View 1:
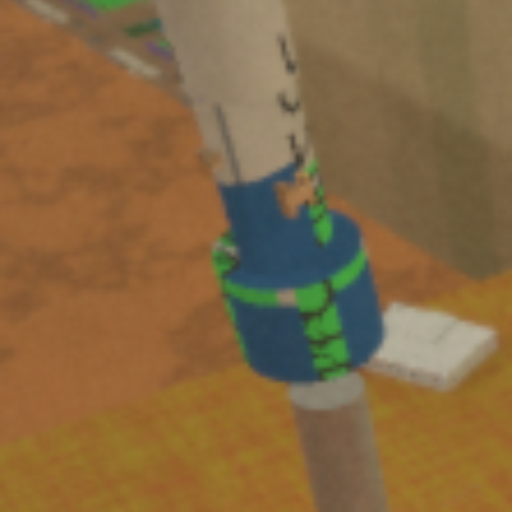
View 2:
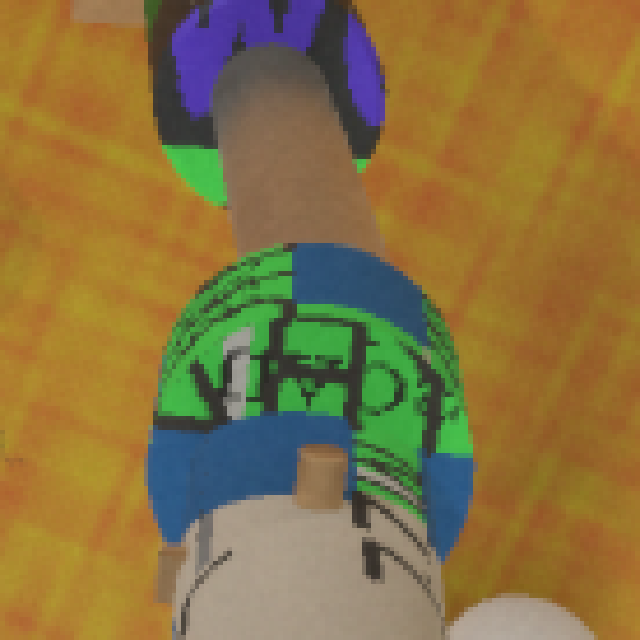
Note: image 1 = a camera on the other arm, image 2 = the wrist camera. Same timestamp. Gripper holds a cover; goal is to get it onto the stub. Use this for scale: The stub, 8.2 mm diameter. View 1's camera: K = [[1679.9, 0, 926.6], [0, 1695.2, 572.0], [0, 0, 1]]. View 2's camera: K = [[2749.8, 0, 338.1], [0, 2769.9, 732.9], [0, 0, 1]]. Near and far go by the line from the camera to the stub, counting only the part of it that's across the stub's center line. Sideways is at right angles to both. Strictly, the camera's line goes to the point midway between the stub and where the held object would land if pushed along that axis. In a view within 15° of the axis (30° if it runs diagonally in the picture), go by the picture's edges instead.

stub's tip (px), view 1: (326, 388)
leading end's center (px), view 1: (314, 341)
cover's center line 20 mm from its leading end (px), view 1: (268, 178)
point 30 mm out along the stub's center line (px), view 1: (271, 138)
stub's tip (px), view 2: (328, 319)
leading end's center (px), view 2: (310, 389)
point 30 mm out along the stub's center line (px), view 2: (383, 528)
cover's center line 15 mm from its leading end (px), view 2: (310, 498)
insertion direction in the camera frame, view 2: [-0.08, -0.42, 0.90]
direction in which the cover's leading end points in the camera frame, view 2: [-0.01, -0.43, 0.90]
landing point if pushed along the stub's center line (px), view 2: (300, 344)
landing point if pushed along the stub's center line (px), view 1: (326, 398)
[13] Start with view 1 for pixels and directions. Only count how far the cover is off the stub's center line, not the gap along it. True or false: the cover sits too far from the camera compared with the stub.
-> False
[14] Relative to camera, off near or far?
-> Near
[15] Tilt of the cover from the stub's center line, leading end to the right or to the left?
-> right
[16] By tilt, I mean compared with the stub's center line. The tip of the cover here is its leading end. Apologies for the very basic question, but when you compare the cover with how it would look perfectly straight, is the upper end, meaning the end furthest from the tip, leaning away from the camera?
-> No
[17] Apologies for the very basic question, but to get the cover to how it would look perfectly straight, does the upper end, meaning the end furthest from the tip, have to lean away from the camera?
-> Yes
